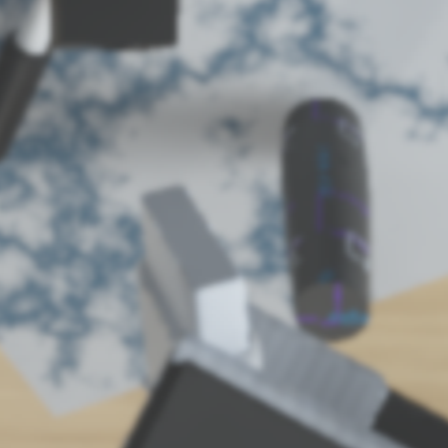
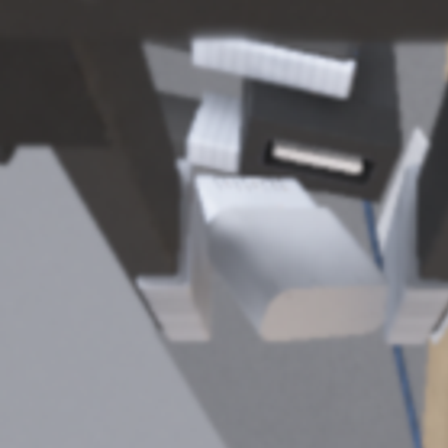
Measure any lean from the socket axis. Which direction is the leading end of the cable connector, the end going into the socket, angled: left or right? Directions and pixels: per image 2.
left
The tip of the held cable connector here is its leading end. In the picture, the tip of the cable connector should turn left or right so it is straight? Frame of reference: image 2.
right
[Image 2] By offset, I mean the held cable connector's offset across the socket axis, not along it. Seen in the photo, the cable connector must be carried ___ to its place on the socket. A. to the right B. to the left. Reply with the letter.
A
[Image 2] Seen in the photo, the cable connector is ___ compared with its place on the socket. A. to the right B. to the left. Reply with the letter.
B
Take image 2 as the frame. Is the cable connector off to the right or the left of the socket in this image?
The left
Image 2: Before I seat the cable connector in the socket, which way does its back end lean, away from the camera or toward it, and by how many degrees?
Toward the camera, by 5 degrees.
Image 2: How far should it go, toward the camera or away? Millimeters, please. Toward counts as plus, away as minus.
-12.8 mm
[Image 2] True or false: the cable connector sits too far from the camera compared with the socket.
False
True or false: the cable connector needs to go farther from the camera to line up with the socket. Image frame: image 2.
True
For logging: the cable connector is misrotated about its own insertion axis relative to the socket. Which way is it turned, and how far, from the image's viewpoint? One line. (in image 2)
clockwise 8 degrees
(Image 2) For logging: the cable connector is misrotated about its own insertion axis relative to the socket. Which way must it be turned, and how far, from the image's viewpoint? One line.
counterclockwise 8 degrees
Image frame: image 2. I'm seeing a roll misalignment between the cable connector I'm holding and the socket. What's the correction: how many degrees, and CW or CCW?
8° CCW
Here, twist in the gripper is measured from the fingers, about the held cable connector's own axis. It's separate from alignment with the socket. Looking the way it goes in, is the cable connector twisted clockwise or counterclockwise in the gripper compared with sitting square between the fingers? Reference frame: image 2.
It's twisted clockwise in the gripper.
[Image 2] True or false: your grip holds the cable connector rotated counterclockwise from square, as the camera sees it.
False
